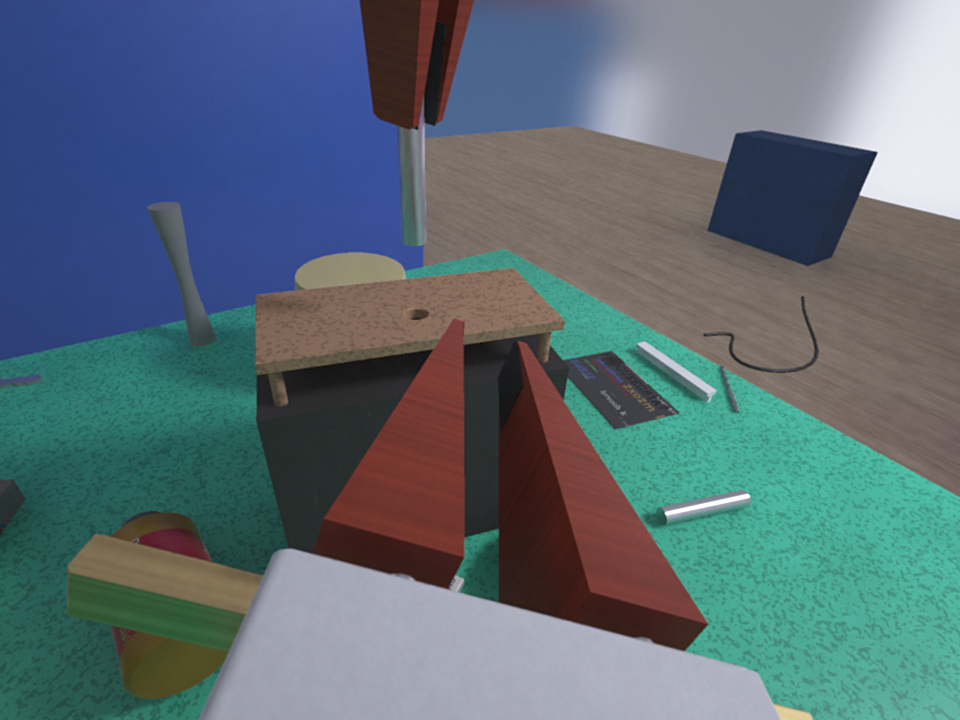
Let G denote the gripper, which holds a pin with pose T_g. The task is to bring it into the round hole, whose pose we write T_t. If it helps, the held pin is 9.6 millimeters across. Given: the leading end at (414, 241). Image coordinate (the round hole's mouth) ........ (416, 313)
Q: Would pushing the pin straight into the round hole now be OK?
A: Yes. It's lined up and straight, so guide it straight in.
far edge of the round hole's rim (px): (415, 308)
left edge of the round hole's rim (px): (404, 313)
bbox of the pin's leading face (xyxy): [401, 237, 426, 246]
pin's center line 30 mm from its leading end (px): (411, 160)
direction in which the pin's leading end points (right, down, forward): [-0.04, 0.83, 0.55]
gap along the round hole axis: 31.6 mm
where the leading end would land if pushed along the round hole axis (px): (416, 313)
